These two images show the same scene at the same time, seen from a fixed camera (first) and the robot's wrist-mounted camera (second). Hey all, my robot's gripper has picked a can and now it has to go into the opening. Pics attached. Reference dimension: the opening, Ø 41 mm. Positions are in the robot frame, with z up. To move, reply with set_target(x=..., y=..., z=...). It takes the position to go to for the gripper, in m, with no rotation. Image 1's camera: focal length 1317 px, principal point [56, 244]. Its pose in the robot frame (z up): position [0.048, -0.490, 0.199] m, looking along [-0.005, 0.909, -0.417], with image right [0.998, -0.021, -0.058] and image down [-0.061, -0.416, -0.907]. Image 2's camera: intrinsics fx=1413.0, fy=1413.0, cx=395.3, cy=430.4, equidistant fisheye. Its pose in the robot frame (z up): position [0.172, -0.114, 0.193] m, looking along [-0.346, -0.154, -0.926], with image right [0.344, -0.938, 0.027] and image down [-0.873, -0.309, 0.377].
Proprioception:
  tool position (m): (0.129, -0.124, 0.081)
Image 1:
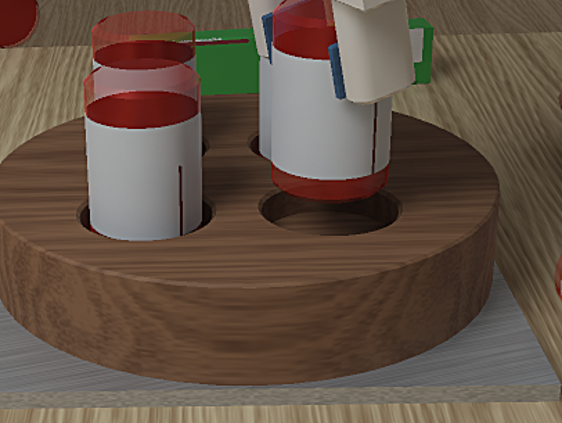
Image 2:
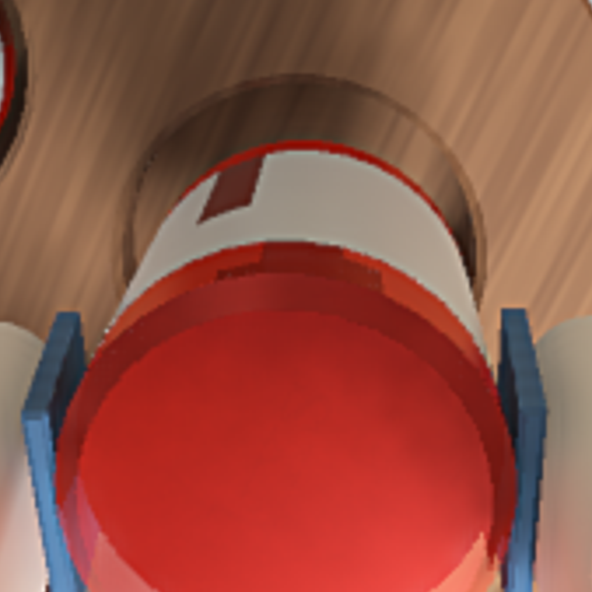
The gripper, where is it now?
(0.129, -0.124, 0.081)
